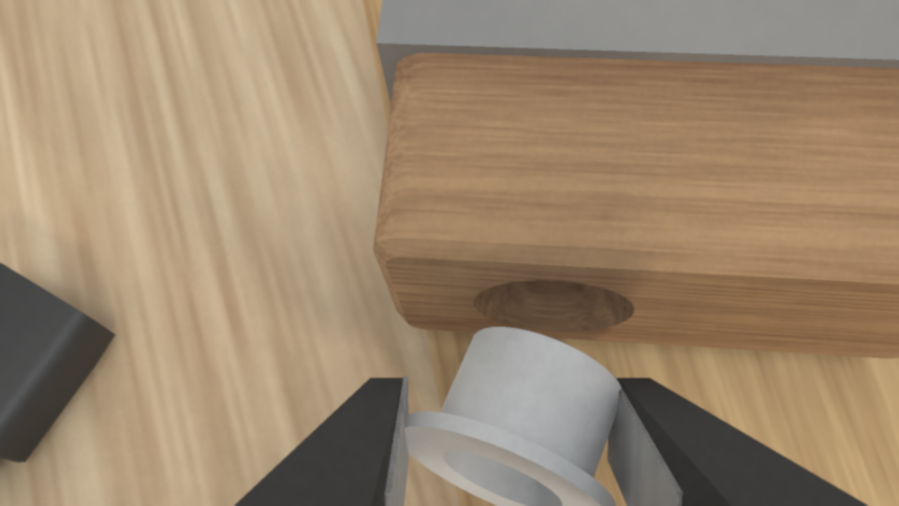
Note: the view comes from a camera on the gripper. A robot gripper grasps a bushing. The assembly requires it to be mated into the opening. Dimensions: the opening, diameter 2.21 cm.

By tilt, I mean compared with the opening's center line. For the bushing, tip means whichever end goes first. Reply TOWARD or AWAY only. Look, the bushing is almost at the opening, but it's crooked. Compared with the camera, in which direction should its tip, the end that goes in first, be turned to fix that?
TOWARD
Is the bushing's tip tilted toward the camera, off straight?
No.
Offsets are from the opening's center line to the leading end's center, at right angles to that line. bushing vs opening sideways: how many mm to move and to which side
0.6 mm, right
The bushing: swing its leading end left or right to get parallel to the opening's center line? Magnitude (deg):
Left, 18°
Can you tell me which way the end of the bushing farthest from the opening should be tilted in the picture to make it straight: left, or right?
Right
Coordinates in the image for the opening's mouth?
(552, 308)
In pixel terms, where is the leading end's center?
(545, 369)
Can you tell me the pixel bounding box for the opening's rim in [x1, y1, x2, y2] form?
[473, 280, 634, 331]
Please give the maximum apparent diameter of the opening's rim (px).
161 px
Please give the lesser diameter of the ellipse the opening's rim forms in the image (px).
51 px
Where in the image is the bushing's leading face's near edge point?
(550, 337)
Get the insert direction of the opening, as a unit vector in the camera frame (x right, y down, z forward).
[0.08, -0.93, 0.37]
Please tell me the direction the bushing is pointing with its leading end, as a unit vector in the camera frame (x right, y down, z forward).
[0.39, -0.81, 0.43]
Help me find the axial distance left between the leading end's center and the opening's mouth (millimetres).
8.6 mm
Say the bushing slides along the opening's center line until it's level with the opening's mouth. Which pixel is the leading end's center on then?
(548, 309)
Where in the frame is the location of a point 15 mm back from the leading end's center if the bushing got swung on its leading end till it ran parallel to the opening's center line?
(540, 482)
